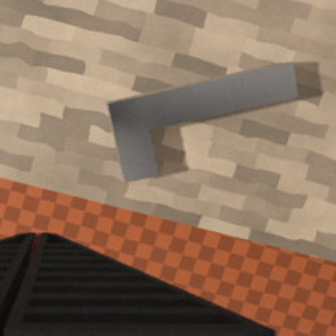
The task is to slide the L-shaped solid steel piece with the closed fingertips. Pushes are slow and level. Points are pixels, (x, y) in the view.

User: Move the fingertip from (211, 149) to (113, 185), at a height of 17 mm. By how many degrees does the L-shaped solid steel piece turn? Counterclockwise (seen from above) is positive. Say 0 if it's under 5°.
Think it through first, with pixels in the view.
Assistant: In the view, it goes mostly left.
The center of mass is at (185, 110).
The push's line passes below the center of mass.
Pushing left, below the center of mass, turns it clockwise.
Answer: -22
